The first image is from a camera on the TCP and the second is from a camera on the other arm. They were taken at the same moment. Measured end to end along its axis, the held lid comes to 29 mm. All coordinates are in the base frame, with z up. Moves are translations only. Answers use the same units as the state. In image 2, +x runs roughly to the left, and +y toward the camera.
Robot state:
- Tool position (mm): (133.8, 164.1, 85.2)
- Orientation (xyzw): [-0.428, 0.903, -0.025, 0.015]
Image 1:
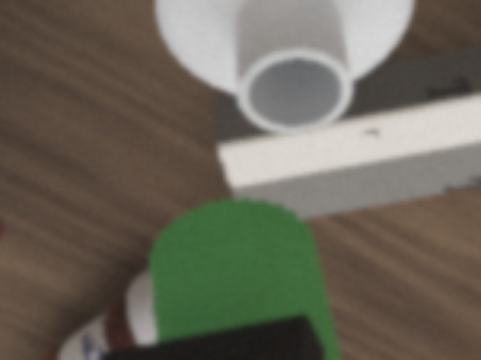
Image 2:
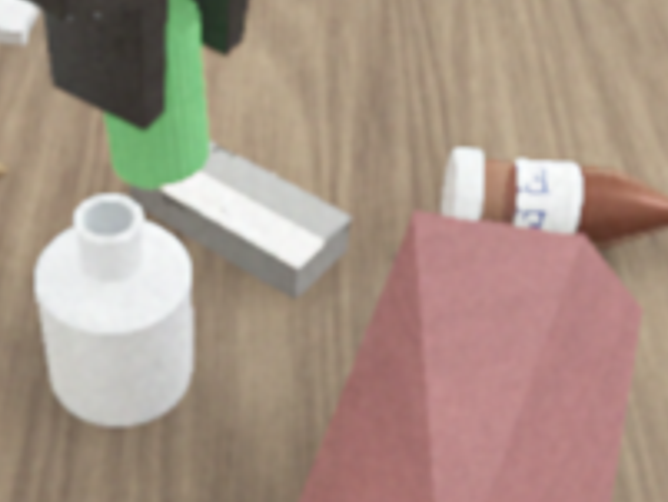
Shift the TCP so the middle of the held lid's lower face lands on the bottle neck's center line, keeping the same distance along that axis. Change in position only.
(10.5, -2.7, 0.0)
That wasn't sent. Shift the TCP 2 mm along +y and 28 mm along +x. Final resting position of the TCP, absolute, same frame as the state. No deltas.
(161.8, 166.1, 85.2)
